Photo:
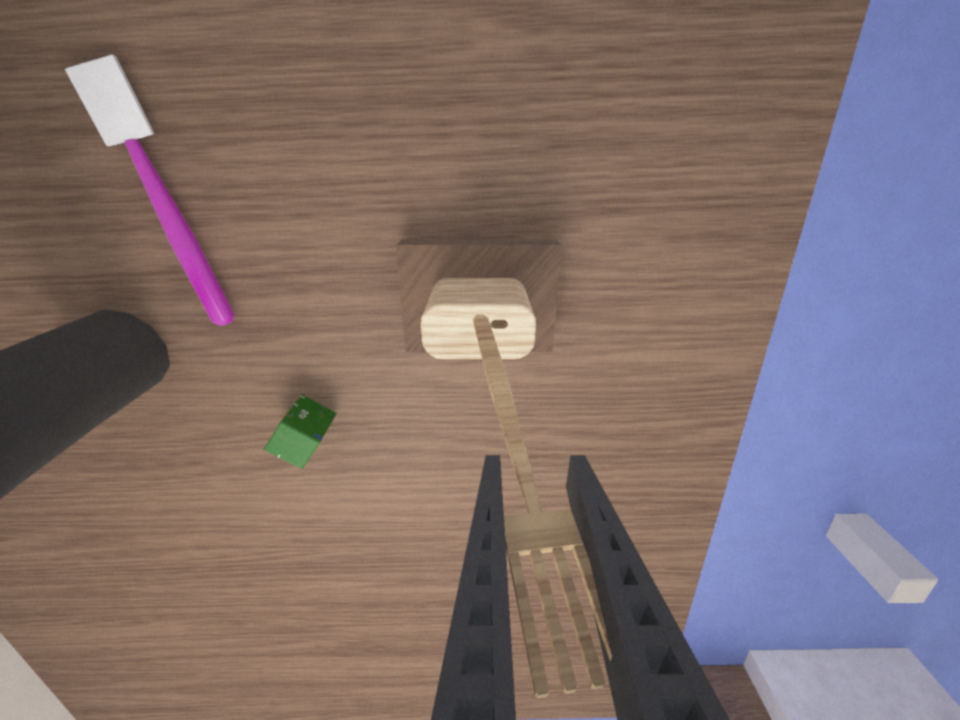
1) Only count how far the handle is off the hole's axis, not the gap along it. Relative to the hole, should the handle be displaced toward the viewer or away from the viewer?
Away from the viewer
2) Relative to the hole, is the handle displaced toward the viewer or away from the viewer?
Toward the viewer
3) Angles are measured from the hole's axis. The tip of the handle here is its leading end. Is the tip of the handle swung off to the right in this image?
No.
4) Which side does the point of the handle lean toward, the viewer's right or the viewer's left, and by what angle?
The viewer's left, 7°
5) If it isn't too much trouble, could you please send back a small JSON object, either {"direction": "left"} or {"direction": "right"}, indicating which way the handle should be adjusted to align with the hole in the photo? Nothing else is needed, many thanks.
{"direction": "right"}
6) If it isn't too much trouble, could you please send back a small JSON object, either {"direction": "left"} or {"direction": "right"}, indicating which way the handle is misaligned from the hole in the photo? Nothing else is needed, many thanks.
{"direction": "left"}
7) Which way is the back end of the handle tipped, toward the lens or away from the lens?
Away from the lens
